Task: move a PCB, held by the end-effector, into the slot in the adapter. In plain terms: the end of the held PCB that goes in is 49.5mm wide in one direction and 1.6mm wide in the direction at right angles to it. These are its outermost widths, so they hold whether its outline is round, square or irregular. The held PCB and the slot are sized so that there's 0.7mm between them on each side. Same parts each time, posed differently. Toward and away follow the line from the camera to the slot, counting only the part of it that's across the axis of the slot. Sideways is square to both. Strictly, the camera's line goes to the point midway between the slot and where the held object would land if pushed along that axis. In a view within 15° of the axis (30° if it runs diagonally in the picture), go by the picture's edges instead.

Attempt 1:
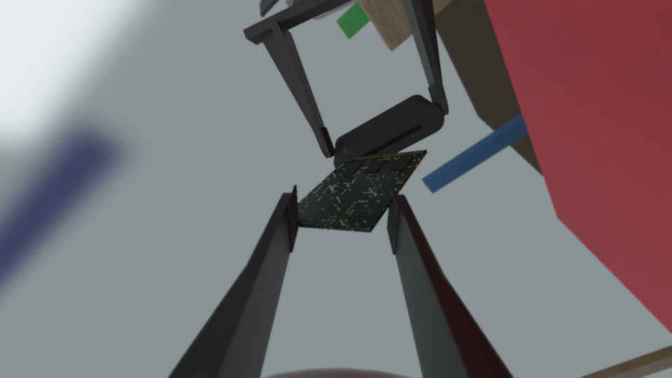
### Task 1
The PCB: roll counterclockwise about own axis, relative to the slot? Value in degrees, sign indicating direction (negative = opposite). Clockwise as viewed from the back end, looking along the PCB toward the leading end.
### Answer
-10.9

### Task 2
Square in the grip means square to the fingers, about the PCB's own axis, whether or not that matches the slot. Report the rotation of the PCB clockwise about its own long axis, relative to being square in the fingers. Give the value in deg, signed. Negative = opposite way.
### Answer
-23.0

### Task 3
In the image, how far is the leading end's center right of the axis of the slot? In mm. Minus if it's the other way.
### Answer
0

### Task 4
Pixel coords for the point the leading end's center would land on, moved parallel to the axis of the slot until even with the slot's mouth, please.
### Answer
[381, 148]

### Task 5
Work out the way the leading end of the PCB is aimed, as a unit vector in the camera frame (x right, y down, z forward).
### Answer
[0.51, -0.52, 0.68]

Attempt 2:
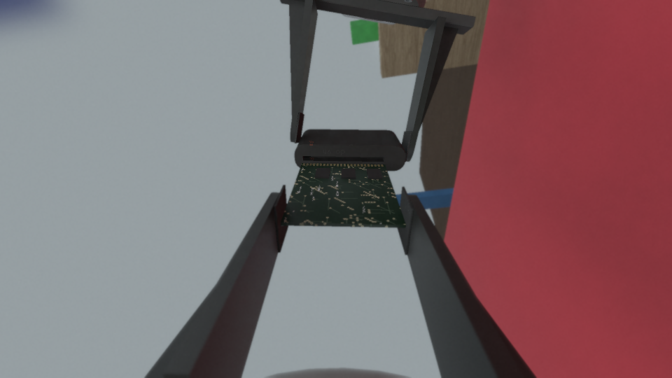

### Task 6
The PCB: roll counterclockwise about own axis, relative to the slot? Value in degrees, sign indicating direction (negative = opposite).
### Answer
0.0

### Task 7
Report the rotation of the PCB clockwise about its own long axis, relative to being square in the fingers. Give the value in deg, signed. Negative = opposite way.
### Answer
0.0

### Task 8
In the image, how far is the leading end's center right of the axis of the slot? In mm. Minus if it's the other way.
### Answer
0

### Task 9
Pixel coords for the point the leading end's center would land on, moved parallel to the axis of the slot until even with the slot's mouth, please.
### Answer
[343, 159]

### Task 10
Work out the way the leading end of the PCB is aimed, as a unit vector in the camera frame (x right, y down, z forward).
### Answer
[0.02, -0.43, 0.90]

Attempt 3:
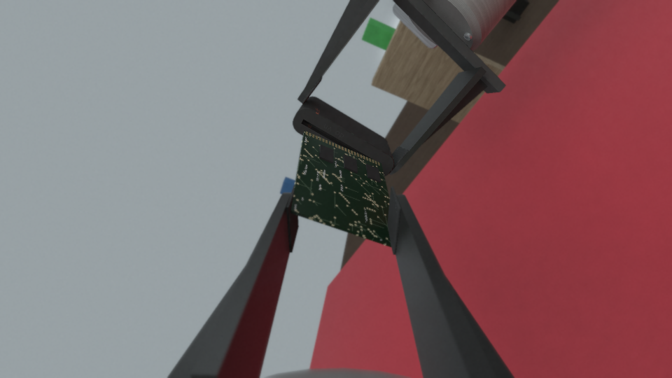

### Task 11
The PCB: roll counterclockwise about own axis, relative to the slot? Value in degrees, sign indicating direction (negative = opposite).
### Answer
4.2

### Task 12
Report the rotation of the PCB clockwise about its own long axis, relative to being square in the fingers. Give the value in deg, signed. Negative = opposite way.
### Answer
25.8

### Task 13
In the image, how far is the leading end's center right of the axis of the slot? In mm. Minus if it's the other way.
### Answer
3

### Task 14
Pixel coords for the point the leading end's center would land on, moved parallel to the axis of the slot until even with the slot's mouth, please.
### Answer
[344, 140]

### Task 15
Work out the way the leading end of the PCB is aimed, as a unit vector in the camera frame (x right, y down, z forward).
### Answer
[-0.01, -0.61, 0.79]

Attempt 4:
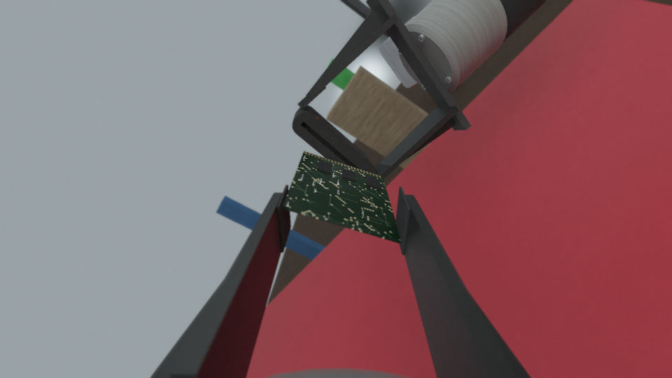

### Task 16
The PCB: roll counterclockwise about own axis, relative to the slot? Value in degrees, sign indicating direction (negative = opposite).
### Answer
23.2

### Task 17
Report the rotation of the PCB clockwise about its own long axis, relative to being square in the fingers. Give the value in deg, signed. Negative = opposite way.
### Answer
18.1

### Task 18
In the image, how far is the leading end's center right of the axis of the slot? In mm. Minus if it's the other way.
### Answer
4

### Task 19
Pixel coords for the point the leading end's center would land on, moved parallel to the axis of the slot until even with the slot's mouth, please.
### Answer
[339, 153]

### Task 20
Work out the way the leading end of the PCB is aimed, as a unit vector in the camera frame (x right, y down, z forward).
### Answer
[0.02, -0.43, 0.90]

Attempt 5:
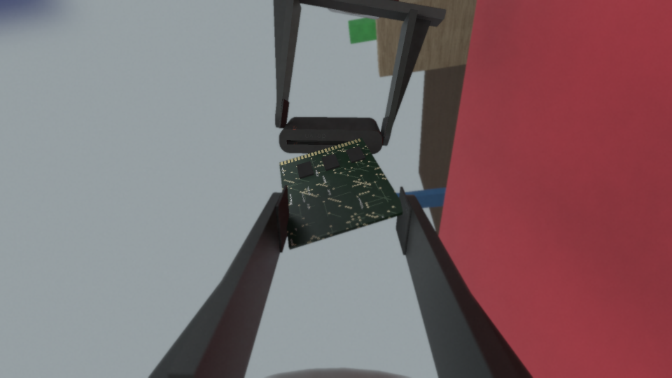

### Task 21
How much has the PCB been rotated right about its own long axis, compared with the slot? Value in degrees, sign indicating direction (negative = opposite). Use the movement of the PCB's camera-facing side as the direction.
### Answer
-13.8

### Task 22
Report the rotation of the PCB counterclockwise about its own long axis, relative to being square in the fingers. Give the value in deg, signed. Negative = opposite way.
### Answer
12.5

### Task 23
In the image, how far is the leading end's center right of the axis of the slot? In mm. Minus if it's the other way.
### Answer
-1

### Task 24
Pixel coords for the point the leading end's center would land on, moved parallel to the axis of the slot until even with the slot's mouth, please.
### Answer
[324, 136]

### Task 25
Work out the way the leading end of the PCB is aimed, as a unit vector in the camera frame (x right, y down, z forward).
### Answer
[-0.21, -0.58, 0.79]

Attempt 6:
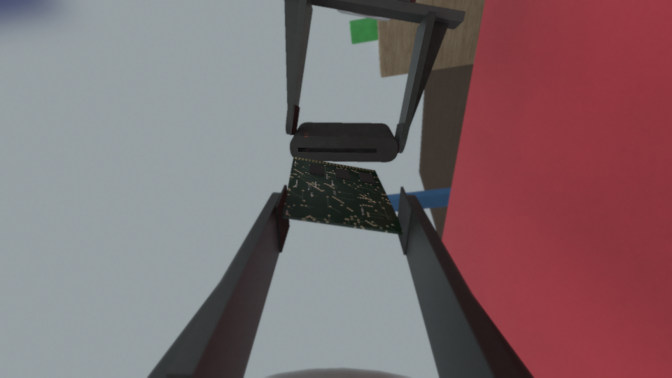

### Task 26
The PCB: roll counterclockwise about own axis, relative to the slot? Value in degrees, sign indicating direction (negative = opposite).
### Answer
-11.3

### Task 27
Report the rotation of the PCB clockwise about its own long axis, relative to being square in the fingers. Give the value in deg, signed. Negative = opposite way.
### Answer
11.3

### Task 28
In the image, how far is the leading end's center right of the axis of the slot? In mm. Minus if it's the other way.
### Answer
-1

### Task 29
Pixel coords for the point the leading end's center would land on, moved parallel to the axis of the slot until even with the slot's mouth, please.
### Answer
[335, 154]

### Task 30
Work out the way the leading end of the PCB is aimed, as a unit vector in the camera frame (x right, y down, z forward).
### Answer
[-0.06, -0.43, 0.90]

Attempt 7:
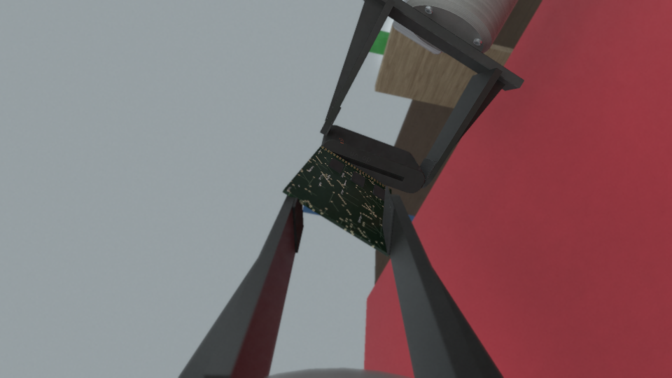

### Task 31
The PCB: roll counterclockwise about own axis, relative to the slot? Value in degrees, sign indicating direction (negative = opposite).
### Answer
-10.3

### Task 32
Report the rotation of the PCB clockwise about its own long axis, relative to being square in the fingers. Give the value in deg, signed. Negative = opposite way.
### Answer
30.2

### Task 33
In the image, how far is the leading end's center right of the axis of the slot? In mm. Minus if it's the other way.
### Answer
-7

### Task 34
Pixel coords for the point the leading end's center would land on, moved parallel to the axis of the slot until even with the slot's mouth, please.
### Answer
[355, 162]

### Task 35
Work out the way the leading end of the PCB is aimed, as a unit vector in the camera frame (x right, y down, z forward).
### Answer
[0.18, -0.39, 0.90]

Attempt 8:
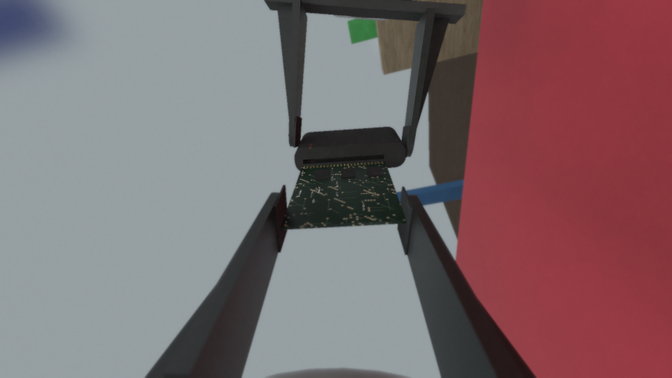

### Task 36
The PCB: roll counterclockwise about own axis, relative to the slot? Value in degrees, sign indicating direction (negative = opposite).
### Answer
0.0

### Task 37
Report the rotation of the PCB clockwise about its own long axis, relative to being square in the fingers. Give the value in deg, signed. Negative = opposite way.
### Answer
-4.8

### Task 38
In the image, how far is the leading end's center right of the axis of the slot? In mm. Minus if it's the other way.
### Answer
0

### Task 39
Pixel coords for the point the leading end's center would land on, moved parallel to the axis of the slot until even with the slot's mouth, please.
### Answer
[343, 159]

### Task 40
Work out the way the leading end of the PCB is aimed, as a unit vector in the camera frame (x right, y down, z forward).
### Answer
[0.02, -0.43, 0.90]
